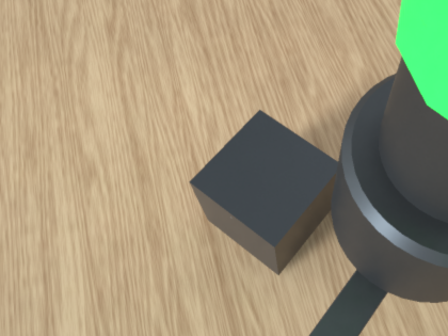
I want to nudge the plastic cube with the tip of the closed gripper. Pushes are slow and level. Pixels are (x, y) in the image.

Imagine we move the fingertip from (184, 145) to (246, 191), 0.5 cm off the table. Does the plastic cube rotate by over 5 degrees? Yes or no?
No
